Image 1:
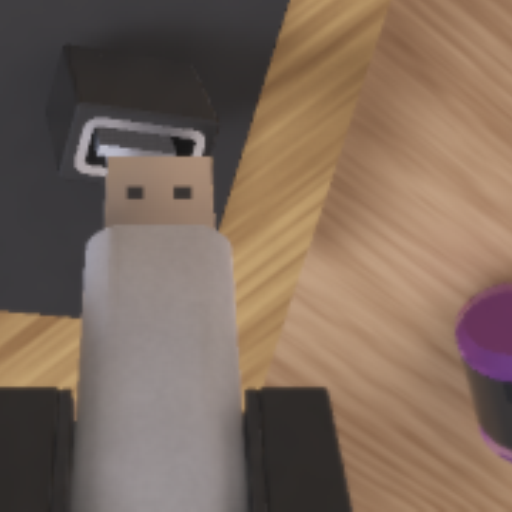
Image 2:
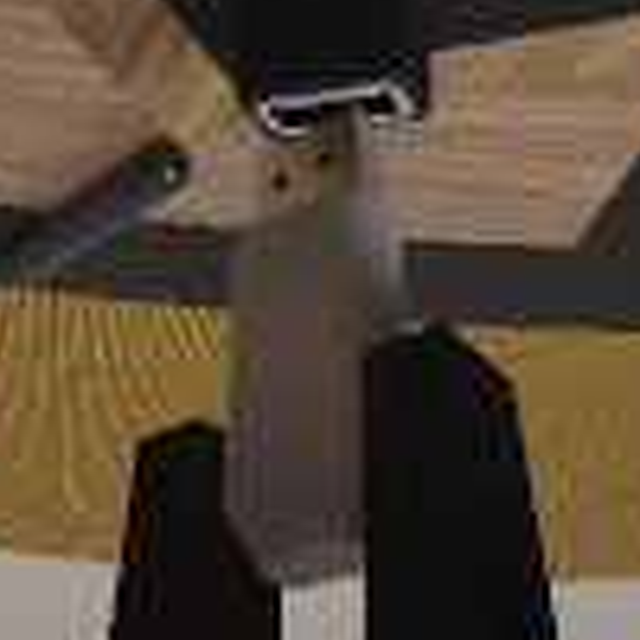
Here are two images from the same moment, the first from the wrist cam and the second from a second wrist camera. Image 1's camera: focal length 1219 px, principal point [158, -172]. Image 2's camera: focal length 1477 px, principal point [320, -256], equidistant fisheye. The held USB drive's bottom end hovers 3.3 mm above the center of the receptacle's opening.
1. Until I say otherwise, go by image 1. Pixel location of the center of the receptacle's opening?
[140, 151]
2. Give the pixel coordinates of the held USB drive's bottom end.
[158, 168]
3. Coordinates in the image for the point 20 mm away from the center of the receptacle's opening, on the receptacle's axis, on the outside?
[175, 257]
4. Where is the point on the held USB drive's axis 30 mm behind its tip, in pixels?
[158, 407]
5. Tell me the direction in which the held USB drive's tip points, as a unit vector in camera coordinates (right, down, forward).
[0.00, -0.51, 0.86]
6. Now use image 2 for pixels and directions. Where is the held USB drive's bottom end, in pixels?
[317, 141]
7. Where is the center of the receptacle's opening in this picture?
[333, 109]
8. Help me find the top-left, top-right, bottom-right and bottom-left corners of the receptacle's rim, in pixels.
[264, 106], [387, 88], [403, 111], [283, 129]
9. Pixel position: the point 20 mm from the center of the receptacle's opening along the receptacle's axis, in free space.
[330, 298]
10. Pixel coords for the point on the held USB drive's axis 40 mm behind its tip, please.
[317, 495]
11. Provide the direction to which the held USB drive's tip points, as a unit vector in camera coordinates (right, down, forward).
[0.00, -0.51, 0.86]
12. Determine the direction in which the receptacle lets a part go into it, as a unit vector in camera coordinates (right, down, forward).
[0.02, -0.74, 0.67]
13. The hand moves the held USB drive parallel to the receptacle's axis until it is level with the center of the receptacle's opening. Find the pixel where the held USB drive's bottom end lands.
[318, 112]
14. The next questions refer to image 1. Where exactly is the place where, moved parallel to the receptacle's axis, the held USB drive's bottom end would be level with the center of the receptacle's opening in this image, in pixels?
[153, 153]
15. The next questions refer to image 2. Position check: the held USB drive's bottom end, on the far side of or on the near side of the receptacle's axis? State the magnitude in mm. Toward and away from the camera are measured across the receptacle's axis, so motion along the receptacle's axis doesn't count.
Far side, 0.6 mm
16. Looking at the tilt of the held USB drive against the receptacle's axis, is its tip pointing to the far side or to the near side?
Far side
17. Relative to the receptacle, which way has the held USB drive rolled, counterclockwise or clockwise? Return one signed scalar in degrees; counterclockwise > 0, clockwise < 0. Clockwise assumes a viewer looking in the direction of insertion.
16
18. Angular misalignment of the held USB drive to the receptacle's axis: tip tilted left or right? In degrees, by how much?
Left, 1°
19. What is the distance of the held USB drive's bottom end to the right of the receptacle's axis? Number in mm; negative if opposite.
-1.5
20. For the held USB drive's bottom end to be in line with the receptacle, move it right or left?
Right
